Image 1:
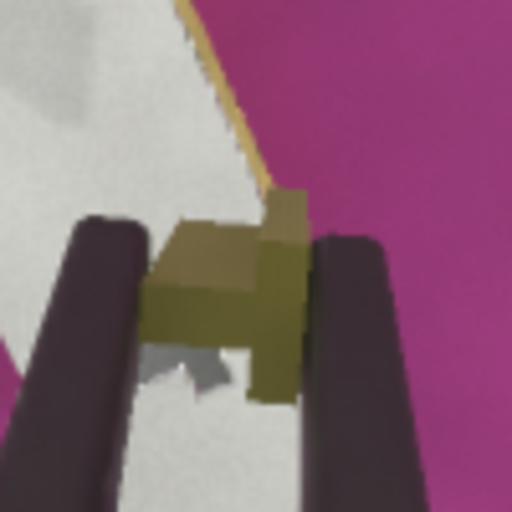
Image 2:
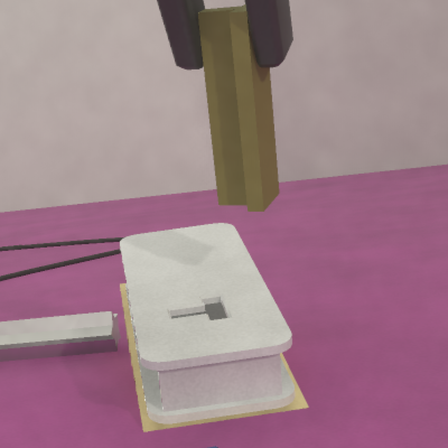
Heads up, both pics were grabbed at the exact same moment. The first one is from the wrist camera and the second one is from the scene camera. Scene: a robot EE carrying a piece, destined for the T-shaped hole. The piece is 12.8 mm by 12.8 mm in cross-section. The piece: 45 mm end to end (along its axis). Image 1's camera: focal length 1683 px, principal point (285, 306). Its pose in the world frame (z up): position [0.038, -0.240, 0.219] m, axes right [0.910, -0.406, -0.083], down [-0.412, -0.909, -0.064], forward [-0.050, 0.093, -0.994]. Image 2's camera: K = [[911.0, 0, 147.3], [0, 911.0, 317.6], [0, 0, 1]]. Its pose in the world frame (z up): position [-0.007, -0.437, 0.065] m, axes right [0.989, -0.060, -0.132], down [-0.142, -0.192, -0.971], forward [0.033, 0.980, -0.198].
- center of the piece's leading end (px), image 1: (239, 246)
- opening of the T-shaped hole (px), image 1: (158, 354)
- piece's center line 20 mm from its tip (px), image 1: (233, 273)
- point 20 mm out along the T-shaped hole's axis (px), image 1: (147, 388)
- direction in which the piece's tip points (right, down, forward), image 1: [0.00, -0.16, 0.99]
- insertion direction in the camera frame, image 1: [-0.02, -0.15, 0.99]
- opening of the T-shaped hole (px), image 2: (197, 309)
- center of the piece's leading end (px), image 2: (246, 202)
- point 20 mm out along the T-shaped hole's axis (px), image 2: (189, 232)
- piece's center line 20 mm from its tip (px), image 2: (238, 121)
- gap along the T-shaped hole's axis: 21.9 mm
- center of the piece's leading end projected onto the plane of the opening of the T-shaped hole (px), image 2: (252, 284)
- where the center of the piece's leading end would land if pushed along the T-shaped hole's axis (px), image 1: (241, 224)

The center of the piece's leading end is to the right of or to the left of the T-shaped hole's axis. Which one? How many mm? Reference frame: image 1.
9.9 mm right

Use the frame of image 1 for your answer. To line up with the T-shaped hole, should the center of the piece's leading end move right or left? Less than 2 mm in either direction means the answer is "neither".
left

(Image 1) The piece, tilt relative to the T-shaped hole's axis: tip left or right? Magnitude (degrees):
1° right

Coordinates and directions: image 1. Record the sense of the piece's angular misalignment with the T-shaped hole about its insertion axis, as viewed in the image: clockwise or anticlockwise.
clockwise

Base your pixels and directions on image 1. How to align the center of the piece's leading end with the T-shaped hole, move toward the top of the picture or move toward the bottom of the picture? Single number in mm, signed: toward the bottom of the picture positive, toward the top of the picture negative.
15.5

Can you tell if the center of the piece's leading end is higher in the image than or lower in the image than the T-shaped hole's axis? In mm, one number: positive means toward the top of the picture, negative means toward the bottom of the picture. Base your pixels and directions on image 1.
15.5

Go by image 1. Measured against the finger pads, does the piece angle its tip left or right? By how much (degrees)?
2° right

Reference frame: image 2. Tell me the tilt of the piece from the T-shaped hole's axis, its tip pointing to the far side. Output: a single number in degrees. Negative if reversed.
0
